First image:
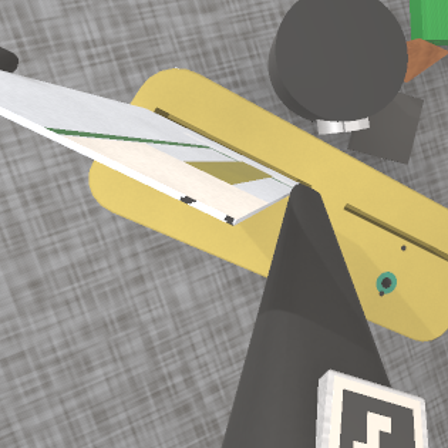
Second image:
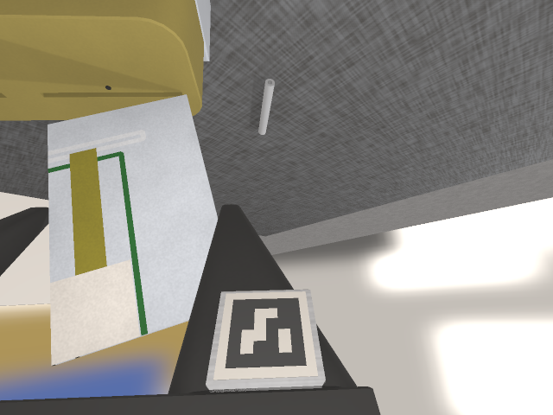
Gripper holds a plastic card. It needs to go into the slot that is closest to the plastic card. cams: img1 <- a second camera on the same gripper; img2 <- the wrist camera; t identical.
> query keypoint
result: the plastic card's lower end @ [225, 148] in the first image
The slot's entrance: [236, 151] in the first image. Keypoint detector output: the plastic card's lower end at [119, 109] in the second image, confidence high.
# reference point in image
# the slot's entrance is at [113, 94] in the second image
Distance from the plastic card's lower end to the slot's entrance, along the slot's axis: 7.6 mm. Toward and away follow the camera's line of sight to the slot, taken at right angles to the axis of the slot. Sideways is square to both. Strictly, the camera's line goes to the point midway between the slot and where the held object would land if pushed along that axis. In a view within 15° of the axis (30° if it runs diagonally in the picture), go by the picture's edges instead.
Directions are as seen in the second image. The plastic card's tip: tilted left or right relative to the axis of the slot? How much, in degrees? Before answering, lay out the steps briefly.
Tip at [119, 109]
50 mm back along its center line: [135, 222]
If it were straight, that would be at [101, 230]
The difference has a component of 30.8 px right
At about 3.37 px/mm, that's 30.8 / 3.37 = 9.1 mm
Its tail end leans asin(9.1 / 50) = 10° that way, so its tip points left
Answer: 10° left
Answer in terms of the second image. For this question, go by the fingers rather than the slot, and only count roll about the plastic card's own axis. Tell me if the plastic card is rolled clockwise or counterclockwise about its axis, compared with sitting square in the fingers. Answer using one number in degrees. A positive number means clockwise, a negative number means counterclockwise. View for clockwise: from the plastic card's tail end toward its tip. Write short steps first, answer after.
Across its tip, its midline runs from [52, 124] to [183, 95]
Square in the fingers, that would run from [52, 124] to [183, 95]
So it's rolled about 0°
Answer: 0
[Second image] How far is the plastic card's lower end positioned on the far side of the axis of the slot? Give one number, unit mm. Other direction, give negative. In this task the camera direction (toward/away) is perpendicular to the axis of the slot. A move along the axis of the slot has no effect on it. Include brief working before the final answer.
Tip at [119, 109], slot at [113, 94]
Gap along the axis ≈ 7.6 mm
Pushed straight in, it lands at [122, 93]
Its miss has a component of 3.3 px closer to the camera
Scale that way ≈ 1.52 px/mm
Offset = 3.3 / 1.52 = 2.2 mm
Answer: -2.2
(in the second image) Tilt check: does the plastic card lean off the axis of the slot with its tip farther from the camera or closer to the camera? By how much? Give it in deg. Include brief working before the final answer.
If it were straight, the plastic card would be seen about 55° from end-on
It's seen about 46° from end-on
Its tail end leans 55 - 46 = 9° closer to the camera, so its tip points farther from the camera
Answer: 9° farther
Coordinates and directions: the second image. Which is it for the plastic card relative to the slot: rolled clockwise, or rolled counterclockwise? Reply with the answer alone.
Counterclockwise
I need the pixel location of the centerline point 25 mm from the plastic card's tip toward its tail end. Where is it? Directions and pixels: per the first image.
[199, 145]
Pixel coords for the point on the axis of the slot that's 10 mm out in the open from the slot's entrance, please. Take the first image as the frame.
[236, 153]
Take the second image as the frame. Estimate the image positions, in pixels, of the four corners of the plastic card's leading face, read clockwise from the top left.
[51, 123], [183, 94], [183, 96], [52, 124]
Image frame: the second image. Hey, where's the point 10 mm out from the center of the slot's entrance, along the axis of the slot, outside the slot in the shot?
[110, 115]
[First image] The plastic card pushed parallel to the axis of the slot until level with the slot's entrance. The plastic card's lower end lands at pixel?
[225, 147]
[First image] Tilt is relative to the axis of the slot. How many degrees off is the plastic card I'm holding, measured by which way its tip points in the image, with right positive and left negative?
14°
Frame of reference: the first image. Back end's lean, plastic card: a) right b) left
b
